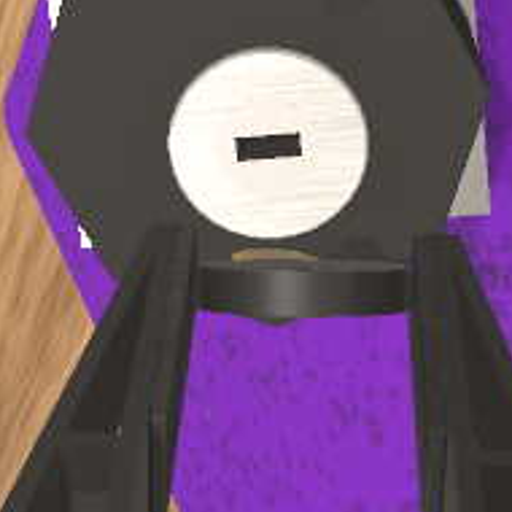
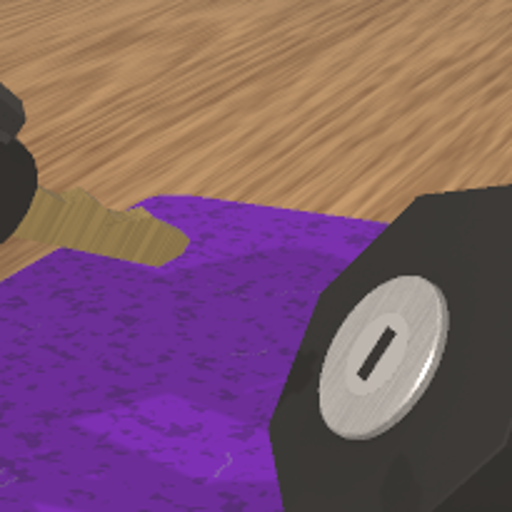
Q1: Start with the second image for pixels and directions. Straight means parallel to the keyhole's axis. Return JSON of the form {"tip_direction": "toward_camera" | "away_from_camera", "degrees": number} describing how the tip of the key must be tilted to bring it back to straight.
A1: {"tip_direction": "toward_camera", "degrees": 20}

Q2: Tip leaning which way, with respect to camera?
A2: Away from the camera.

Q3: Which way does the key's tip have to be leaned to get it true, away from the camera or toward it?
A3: Toward

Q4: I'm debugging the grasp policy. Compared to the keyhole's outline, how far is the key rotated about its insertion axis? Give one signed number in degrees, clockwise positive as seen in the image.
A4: 7°

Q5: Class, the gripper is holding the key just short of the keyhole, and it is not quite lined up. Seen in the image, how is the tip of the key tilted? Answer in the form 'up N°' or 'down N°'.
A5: up 12°

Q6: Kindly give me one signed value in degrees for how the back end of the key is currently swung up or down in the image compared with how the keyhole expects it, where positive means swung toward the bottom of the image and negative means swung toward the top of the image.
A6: +12°

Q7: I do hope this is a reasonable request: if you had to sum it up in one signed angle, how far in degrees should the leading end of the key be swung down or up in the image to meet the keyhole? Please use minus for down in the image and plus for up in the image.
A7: -12°

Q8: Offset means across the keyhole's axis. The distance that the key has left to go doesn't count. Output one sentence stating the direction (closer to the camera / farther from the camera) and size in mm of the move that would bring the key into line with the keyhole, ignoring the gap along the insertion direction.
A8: Move it 1.4 mm farther from the camera.

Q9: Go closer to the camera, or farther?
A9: Farther.

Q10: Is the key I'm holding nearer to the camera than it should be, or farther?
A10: It's nearer than it should be.
